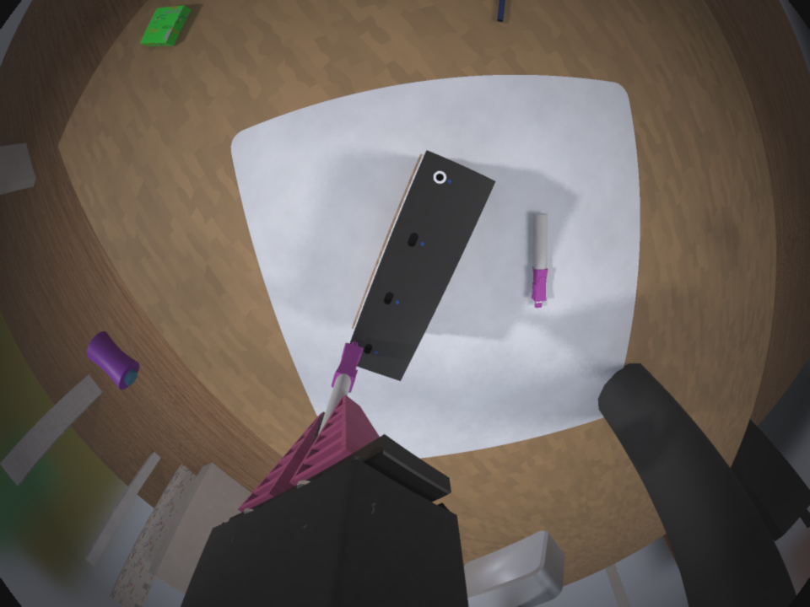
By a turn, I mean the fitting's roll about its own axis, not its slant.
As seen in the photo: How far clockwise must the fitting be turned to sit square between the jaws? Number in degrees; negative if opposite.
28
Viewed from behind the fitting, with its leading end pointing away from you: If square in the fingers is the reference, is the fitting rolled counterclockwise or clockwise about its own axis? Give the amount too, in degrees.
Counterclockwise, 28°
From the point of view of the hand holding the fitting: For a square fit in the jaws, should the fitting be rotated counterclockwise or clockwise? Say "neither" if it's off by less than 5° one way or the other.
Clockwise
